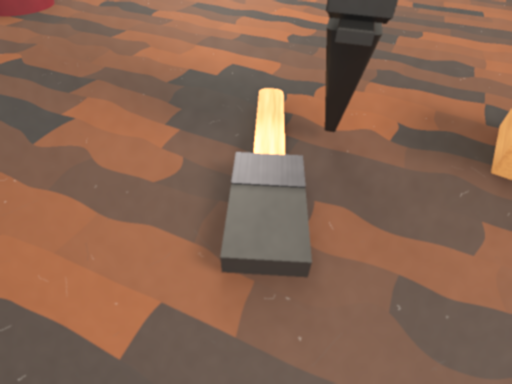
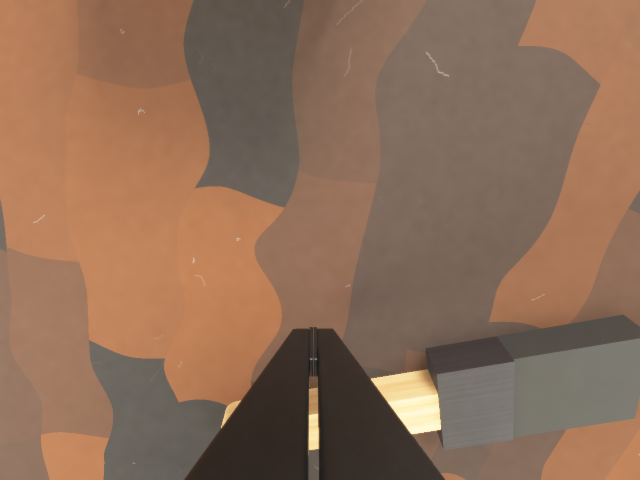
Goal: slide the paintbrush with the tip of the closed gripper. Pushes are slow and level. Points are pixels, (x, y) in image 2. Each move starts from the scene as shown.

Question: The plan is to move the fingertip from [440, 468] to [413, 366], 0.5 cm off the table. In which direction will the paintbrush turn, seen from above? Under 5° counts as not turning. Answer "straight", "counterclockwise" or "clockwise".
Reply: clockwise

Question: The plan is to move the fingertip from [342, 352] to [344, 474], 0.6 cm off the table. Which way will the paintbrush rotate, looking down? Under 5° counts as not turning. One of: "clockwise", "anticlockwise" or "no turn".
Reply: anticlockwise

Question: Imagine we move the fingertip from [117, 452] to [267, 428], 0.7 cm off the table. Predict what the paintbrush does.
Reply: It slides along with almost no turn.

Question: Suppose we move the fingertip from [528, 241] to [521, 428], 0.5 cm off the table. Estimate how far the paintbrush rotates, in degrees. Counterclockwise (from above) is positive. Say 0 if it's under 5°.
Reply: -32
